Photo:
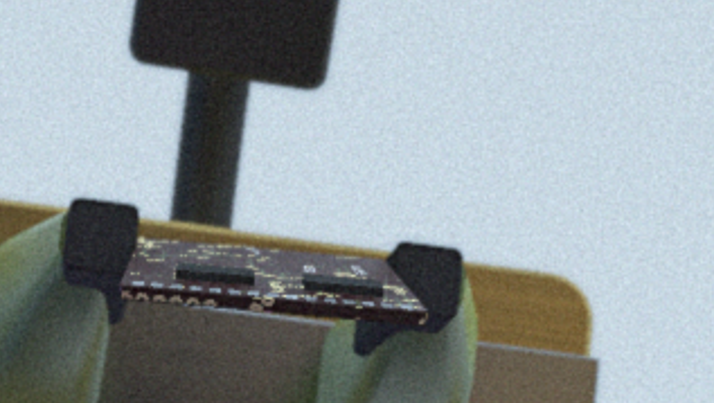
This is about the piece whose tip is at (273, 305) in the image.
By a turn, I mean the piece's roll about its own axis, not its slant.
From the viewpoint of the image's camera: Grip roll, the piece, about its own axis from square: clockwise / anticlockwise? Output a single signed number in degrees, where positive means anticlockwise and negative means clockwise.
3
